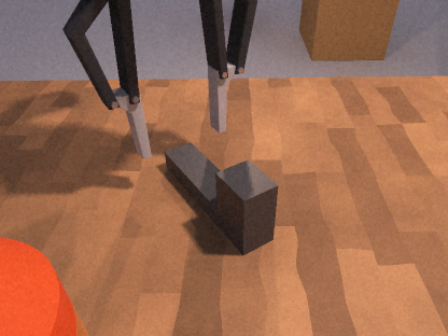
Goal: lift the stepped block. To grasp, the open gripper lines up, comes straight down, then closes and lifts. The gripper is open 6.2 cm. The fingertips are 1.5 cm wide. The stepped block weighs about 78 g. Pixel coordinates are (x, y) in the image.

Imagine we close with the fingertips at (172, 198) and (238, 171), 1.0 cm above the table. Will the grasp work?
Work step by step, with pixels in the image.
Way in: clear.
The fingers overlap it by 0.7 cm from their tips.
Width at the pads: 2.6 cm
Once gripped, the pads press on it head-on.
Weight: about 78 g
Center of mass: (223, 193), 2.5 cm horizontally from the middle of where it's gripped
The pads can hold that.
Answer: Yes
